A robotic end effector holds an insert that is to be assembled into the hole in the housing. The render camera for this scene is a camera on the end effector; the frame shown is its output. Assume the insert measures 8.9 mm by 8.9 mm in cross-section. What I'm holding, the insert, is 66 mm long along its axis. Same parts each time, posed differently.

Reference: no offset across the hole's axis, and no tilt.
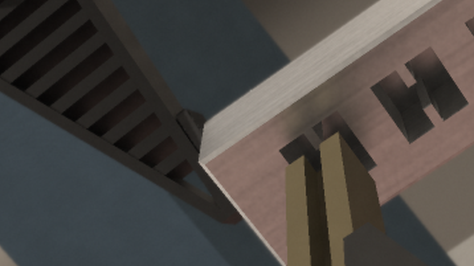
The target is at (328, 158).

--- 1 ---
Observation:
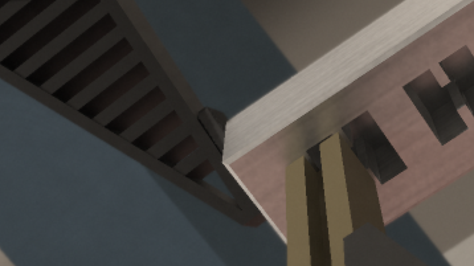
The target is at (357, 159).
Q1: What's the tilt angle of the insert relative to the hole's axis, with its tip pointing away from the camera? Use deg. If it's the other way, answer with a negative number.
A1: 0
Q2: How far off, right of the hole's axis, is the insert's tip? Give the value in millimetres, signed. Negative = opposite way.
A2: -4.0
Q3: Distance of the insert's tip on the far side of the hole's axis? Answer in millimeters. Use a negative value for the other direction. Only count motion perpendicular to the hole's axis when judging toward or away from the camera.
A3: 1.6
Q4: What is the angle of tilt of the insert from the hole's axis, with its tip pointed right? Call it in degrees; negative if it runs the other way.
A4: 0
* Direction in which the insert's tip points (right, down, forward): [-0.09, -0.45, 0.89]

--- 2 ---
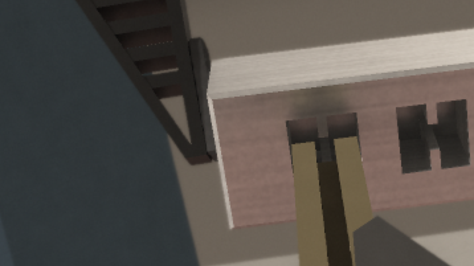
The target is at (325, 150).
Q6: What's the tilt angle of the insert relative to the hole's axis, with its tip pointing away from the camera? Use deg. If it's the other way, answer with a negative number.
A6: -1
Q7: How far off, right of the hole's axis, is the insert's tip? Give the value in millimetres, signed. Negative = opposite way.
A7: 0.0
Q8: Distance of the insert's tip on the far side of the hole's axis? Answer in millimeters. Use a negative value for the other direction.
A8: 0.0
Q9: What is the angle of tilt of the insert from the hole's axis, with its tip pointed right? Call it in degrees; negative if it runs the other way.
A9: 0
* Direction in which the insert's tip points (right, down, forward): [-0.09, -0.47, 0.88]

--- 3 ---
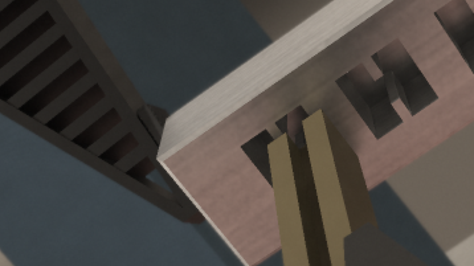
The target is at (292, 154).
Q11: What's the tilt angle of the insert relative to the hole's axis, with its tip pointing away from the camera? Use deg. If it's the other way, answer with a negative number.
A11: -5
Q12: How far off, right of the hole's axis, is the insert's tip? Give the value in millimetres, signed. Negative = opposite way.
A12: 2.9
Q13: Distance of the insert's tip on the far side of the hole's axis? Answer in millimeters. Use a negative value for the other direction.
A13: -0.6
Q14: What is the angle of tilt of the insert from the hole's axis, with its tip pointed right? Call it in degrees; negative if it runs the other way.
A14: -3
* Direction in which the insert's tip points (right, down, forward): [-0.14, -0.53, 0.84]

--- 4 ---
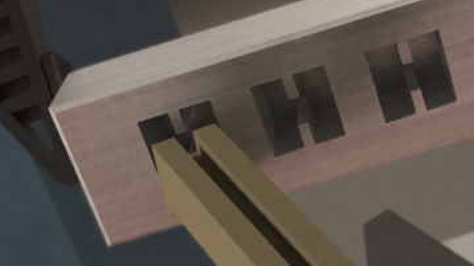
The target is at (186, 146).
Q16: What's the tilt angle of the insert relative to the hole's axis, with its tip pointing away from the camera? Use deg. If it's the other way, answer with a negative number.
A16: -1
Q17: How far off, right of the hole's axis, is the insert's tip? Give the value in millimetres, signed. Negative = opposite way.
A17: 0.9
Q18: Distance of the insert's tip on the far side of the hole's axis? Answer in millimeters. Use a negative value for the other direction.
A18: 1.3
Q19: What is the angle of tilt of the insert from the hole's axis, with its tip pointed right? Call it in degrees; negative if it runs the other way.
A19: -26
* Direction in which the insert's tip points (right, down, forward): [-0.49, -0.50, 0.71]

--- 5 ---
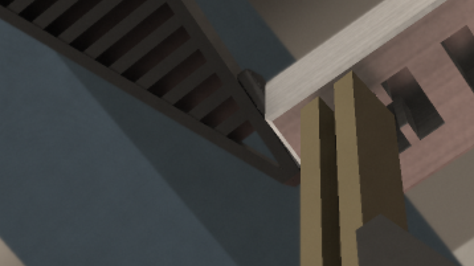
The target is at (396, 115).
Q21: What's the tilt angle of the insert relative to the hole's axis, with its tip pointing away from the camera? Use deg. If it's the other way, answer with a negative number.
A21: -11
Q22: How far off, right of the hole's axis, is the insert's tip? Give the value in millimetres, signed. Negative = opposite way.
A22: -6.4
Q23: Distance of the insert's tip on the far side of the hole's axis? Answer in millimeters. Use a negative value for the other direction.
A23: -4.4
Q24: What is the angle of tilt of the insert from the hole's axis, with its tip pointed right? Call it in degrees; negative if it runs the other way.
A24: 4
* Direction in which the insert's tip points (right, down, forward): [-0.06, -0.63, 0.78]

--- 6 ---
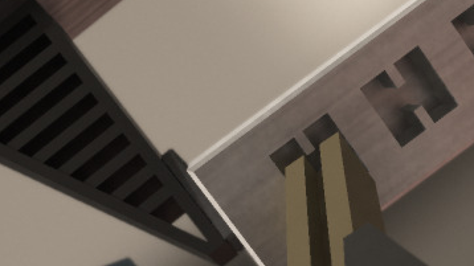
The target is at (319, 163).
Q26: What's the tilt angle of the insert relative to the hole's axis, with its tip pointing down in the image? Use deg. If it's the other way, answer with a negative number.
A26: -17
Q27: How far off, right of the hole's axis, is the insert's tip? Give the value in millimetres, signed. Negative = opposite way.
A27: 1.2
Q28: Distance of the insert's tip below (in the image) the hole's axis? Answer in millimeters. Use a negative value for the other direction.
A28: 1.3
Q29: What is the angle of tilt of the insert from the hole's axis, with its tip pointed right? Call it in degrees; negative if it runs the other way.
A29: 3
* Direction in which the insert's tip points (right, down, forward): [-0.09, -0.45, 0.89]

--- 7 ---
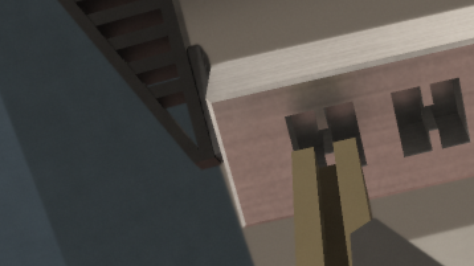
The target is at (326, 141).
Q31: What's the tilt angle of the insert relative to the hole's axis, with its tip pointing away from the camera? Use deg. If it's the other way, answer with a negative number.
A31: 0
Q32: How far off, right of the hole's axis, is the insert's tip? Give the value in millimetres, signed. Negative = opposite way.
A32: 0.0
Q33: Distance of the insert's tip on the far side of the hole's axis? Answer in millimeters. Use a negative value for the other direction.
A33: 0.5
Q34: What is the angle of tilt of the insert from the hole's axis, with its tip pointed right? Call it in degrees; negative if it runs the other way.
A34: 0
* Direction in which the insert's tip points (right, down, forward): [-0.09, -0.45, 0.89]
